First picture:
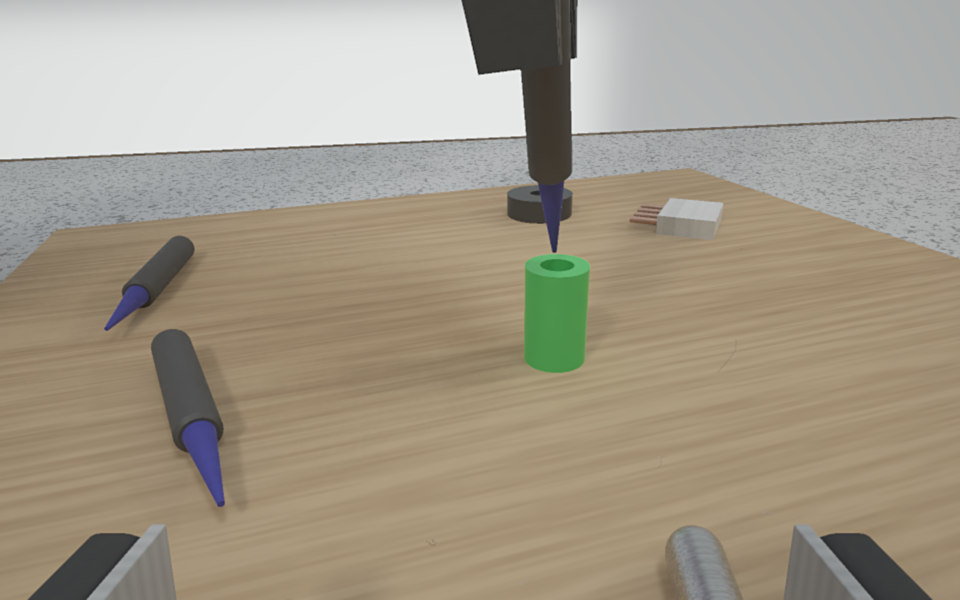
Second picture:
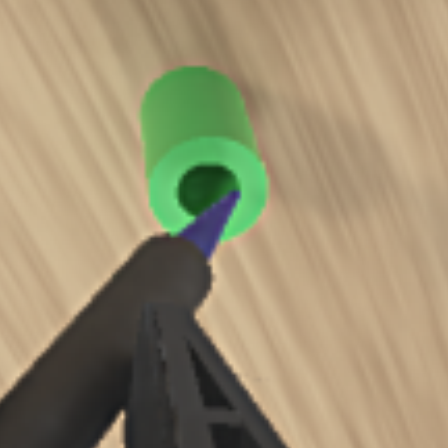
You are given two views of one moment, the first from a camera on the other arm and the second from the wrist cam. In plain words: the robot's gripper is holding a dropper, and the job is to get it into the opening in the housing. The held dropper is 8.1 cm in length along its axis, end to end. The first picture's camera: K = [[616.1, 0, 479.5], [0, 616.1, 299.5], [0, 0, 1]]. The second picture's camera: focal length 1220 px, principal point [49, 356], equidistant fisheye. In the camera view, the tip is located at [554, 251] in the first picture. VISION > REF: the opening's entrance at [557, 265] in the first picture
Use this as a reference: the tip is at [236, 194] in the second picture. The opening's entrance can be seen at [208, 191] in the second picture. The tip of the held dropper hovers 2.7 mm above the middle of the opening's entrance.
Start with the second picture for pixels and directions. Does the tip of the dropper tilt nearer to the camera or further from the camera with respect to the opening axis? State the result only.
further
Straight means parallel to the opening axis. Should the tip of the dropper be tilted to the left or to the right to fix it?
The tip should be tilted to the left.
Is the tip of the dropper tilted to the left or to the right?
The tip is tilted to the right.
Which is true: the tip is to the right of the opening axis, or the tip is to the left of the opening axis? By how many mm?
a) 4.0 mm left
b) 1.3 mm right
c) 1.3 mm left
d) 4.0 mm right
d
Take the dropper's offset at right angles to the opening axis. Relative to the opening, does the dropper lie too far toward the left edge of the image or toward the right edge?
It lies too far toward the right edge.
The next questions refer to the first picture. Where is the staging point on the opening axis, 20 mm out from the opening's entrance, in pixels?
[559, 195]
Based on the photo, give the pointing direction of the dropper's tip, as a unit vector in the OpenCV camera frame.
[0.12, 0.67, 0.73]
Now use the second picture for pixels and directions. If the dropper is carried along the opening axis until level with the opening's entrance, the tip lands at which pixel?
[234, 186]
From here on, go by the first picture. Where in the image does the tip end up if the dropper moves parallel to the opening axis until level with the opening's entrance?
[554, 260]
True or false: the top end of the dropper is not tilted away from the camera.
True
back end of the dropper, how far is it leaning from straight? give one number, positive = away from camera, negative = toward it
-24°
